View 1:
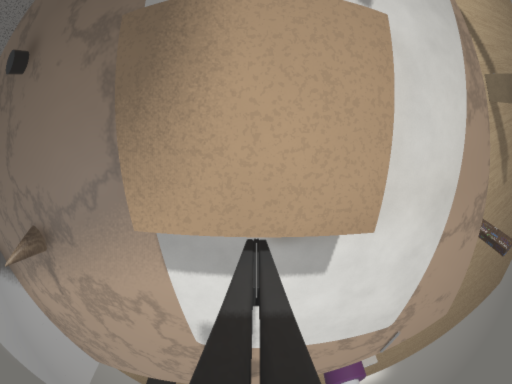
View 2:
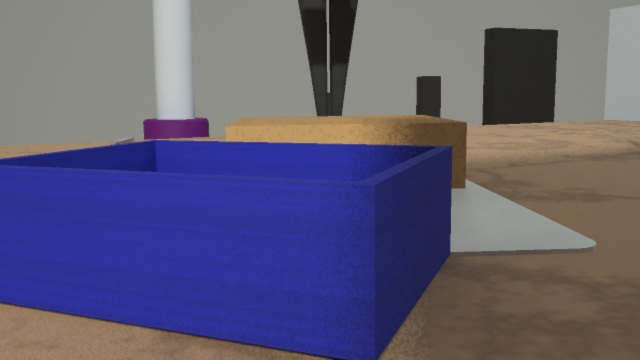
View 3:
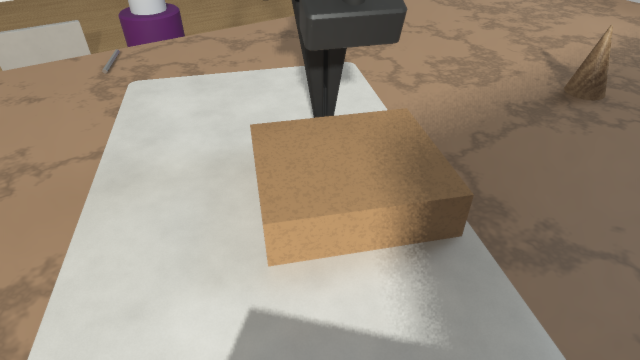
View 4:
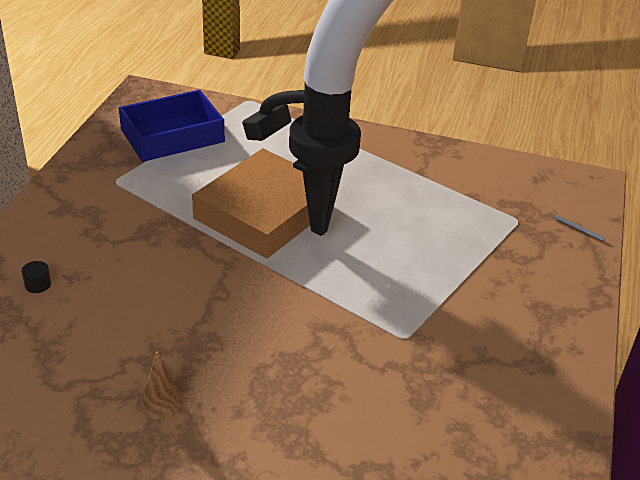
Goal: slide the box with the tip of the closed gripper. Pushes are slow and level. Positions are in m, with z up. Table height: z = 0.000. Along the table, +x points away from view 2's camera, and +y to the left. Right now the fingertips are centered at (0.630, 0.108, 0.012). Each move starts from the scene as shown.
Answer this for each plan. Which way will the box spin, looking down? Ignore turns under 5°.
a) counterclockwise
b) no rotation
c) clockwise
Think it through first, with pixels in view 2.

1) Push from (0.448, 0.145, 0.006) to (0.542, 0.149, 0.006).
Center of mass: (339, 148)
Path: (258, 195) to (267, 169)
Looking along the push, its line passes 0.046 m left of the center of mass.
Pushing on the left turns it clockwise.
Answer: c

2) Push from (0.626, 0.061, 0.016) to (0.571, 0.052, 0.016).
Center of mass: (339, 148)
Path: (390, 140) to (414, 147)
Looking along the push, its line passes 0.055 m left of the center of mass.
Pushing on the left turns it clockwise.
Answer: c

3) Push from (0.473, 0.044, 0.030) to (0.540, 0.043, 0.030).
Center of mass: (339, 148)
Path: (459, 136) to (436, 128)
Looking along the push, its line passes 0.060 m right of the center of mass.
Pushing on the right turns it counterclockwise.
Answer: a

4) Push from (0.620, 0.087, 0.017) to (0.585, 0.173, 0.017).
Center of mass: (339, 148)
Path: (357, 139) to (238, 145)
Looking along the push, its line passes 0.061 m right of the center of mass.
Pushing on the right turns it counterclockwise.
Answer: a

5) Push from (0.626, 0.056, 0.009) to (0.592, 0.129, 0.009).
Center of mass: (339, 148)
Path: (397, 149) to (301, 155)
Looking along the push, its line passes 0.051 m right of the center of mass.
Pushing on the right turns it counterclockwise.
Answer: a
